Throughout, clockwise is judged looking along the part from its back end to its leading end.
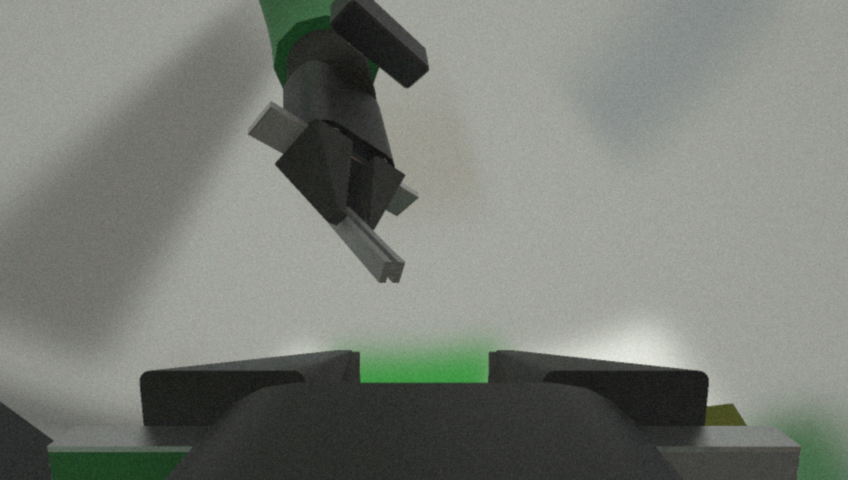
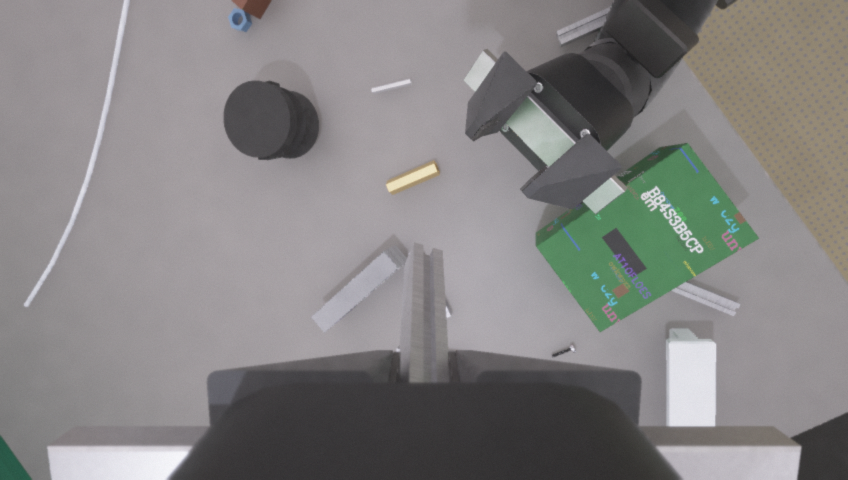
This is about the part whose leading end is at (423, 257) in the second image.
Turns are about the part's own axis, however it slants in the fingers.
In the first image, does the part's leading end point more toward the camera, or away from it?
toward
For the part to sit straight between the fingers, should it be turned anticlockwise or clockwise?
anticlockwise
